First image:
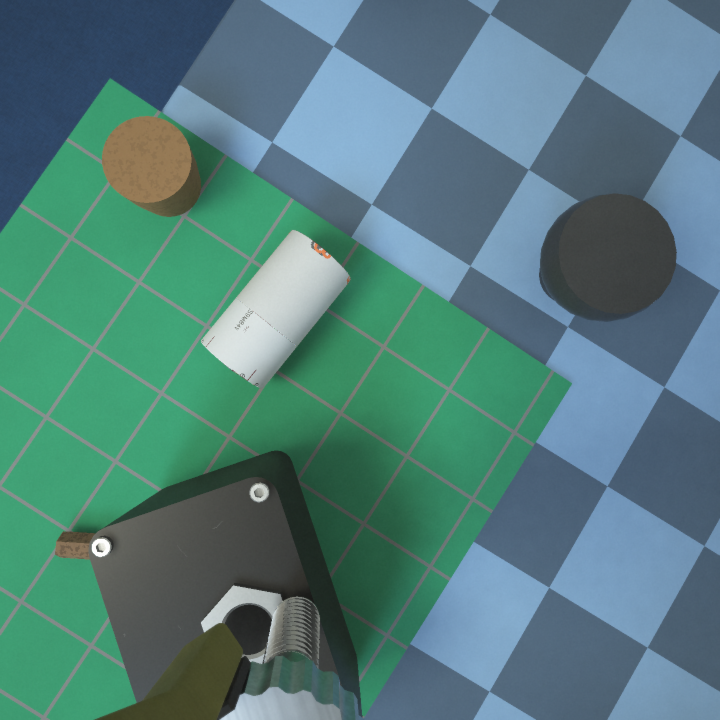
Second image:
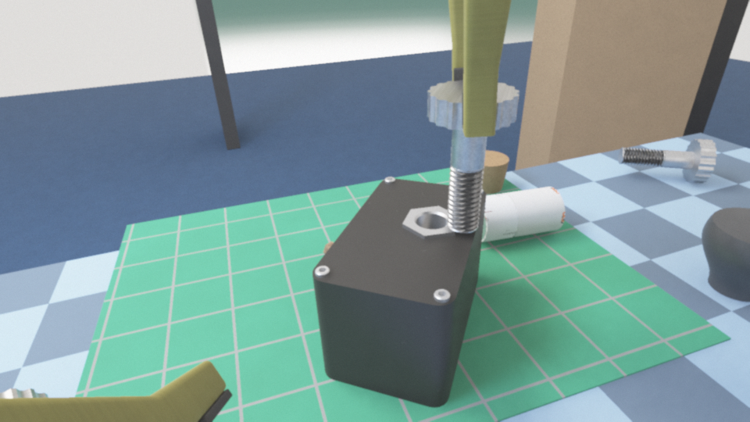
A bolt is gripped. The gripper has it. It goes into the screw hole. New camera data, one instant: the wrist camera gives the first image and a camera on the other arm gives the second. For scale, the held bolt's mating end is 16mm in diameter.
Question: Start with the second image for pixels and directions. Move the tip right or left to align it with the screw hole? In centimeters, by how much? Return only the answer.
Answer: 1.6 cm left
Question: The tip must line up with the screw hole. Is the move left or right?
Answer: left
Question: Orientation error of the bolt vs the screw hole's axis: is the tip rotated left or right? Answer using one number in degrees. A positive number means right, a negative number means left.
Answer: 0
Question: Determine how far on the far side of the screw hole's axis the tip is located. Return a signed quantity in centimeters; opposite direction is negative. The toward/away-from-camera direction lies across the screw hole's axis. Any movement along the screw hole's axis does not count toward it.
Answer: -0.4
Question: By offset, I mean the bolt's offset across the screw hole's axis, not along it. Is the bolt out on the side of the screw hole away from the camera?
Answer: No
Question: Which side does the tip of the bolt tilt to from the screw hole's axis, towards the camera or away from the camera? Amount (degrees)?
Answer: 1° away
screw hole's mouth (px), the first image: (248, 631)
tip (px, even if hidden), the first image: (296, 619)
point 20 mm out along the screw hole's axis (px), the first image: (237, 665)
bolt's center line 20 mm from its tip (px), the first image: (292, 652)
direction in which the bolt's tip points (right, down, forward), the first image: [-0.06, 0.02, 1.00]
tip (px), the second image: (462, 225)
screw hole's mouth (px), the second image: (431, 220)
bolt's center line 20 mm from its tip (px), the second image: (465, 190)
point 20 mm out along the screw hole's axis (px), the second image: (433, 185)
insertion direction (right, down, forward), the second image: [0.03, 0.87, 0.49]
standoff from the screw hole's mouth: 0.0 cm
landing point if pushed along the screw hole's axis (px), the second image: (462, 226)
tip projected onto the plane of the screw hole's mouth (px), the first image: (296, 618)
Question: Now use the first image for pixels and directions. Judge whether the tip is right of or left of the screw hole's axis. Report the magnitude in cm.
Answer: 1.4 cm right
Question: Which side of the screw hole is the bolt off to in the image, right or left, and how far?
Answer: Right, 14 mm
